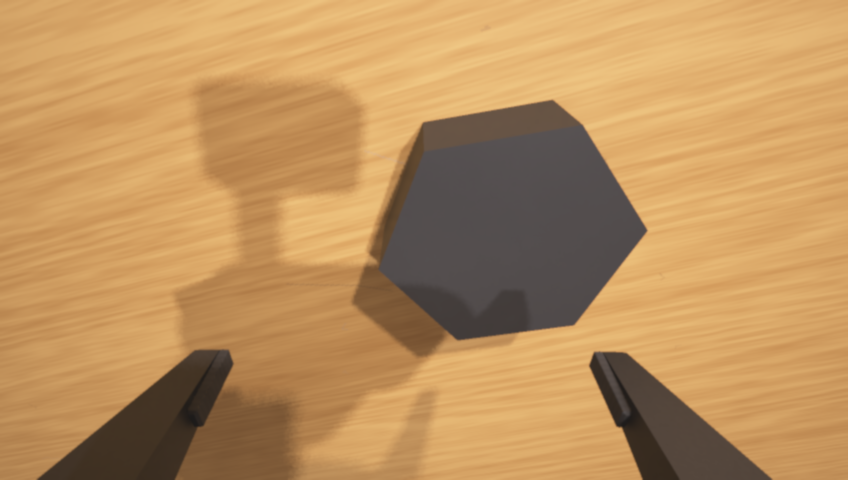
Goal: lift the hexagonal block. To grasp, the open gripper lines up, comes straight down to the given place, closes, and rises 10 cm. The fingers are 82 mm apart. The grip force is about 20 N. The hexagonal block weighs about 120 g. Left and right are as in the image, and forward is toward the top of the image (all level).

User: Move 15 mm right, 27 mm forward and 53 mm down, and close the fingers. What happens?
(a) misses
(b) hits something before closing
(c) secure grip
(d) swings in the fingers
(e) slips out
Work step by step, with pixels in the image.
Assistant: Open fingertips: (327, 156) and (595, 161)
Their height above the table: 19 mm
Way in: a finger hits the hexagonal block at (610, 180).
Answer: b
